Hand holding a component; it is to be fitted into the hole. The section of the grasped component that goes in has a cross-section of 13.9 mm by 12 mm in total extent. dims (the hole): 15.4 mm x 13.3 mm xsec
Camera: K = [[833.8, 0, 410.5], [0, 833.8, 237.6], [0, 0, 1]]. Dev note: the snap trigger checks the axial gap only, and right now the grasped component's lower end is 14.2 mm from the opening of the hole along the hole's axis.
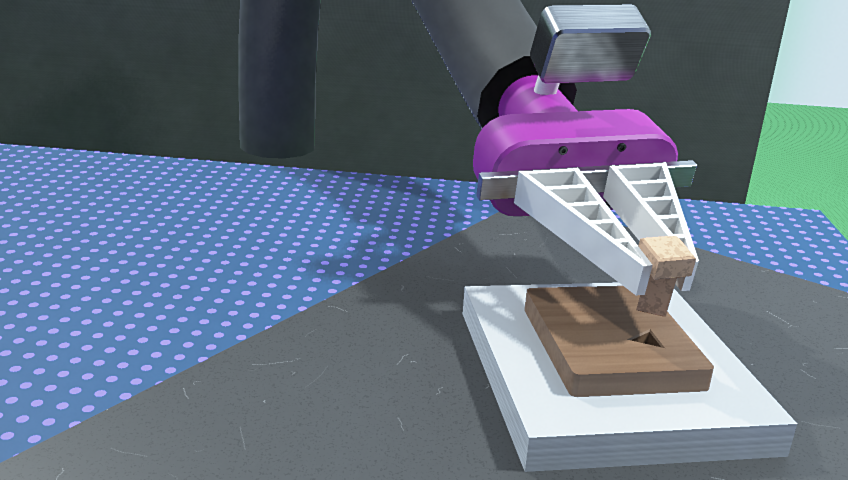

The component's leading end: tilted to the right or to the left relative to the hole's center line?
left
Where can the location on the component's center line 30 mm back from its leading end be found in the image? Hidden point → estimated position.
x=665, y=258
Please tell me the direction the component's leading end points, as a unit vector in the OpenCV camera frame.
[-0.06, 0.83, 0.55]
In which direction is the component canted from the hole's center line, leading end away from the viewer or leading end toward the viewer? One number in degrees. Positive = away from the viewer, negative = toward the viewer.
+8
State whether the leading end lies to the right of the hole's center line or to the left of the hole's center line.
left
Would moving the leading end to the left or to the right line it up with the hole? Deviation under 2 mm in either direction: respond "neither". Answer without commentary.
neither
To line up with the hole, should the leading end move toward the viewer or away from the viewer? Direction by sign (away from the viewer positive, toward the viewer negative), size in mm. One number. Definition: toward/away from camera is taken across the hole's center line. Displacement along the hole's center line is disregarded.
-3.0
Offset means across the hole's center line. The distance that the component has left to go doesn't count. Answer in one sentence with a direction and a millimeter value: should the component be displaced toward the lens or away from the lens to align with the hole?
It should be displaced 3.0 mm toward the lens.
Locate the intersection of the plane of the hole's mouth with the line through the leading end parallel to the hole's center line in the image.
x=646, y=335
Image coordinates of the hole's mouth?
x=647, y=338
